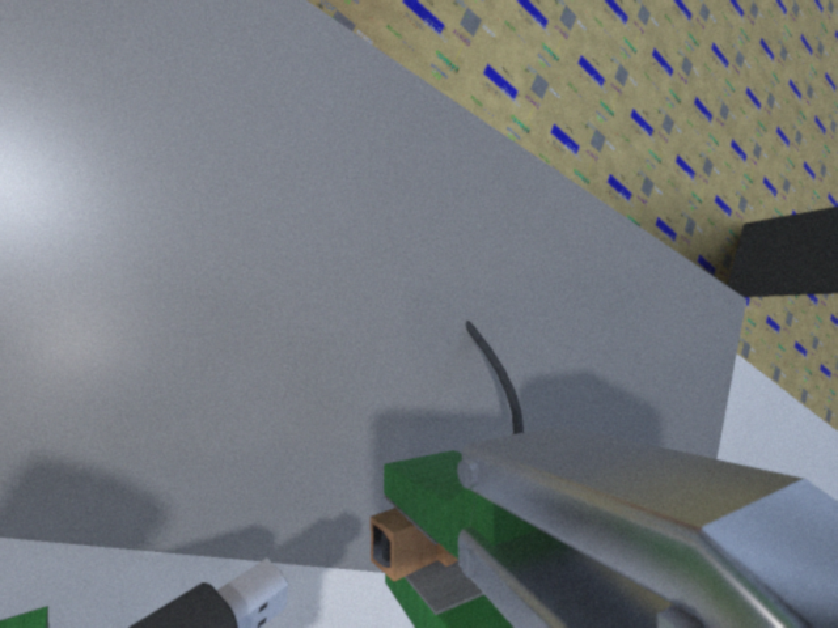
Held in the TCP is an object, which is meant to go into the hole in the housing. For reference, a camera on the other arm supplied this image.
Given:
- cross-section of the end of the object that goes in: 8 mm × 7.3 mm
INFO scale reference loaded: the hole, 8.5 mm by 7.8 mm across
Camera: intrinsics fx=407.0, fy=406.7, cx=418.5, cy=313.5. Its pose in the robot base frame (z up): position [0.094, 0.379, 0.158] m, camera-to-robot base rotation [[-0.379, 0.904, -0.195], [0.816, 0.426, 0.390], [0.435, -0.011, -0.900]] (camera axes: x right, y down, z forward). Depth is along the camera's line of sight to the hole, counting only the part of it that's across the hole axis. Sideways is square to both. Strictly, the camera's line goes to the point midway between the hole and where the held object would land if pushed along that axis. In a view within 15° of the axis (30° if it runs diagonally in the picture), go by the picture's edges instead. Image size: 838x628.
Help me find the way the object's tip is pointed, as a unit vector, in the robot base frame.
[-0.45, 0.75, -0.48]
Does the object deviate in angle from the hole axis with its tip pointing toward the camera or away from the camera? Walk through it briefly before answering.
If it were straight, the object would be seen about 74° from end-on
It's seen about 64° from end-on
Its tail end leans 74 - 64 = 10° toward the camera, so its tip points away from the camera
=> away
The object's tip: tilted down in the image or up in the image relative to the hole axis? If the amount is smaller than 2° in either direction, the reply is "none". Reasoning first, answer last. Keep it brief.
Tip at [276, 584]
10 mm back along its center line: [229, 618]
If it were straight, that would be at [223, 606]
The difference has a component of 13.8 px down in the image
At about 6.25 px/mm, that's 13.8 / 6.25 = 2.2 mm
Its tail end leans asin(2.2 / 10) = 13° that way, so its tip points up in the image
=> up
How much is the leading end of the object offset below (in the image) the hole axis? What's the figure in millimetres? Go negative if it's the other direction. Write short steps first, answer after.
Tip at [276, 584], hole at [381, 547]
Gap along the axis ≈ 24.3 mm
Pushed straight in, it lands at [378, 542]
Its miss has a component of 6.2 px up in the image
Scale that way ≈ 4.7 px/mm
Offset = 6.2 / 4.7 = 1.3 mm
=> -1.3
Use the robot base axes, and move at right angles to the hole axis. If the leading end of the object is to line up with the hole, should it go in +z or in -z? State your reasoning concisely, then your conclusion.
Move down in the image ≈ 1.3 mm, along [0.70, 0.47, 0.54]
Move away from the camera ≈ -0.9 mm, along [0.57, 0.07, -0.82]
z: 1.3 × 0.54 + -0.9 × -0.82 = 1.4 mm
=> +z
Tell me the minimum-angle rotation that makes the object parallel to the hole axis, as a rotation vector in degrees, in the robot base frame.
[15, 6, -5]
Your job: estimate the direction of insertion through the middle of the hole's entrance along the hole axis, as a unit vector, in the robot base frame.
[-0.42, 0.88, -0.22]
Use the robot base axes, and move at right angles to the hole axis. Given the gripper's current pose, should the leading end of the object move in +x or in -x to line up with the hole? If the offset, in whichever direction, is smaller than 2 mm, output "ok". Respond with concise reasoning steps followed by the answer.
Move down in the image ≈ 1.3 mm, along [0.70, 0.47, 0.54]
Move away from the camera ≈ -0.9 mm, along [0.57, 0.07, -0.82]
x: 1.3 × 0.7 + -0.9 × 0.57 = 0.4 mm
=> ok
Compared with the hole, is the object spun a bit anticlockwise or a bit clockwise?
clockwise
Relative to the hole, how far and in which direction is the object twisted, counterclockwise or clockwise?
It's twisted 16° clockwise.
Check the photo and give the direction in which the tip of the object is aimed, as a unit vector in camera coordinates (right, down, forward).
[0.58, -0.08, 0.81]
